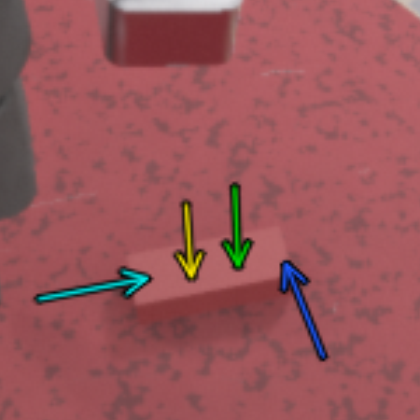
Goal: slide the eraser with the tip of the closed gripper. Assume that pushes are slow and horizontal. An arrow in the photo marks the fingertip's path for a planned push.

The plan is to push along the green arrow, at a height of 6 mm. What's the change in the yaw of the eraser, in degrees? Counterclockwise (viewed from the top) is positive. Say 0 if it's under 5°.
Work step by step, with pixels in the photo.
The push goes from (234, 186) to (238, 265).
In the photo, it goes mostly down.
The center of mass is at (210, 274).
The push's line passes right of the center of mass.
Pushing down, right of the center of mass, turns it clockwise.
Answer: -25
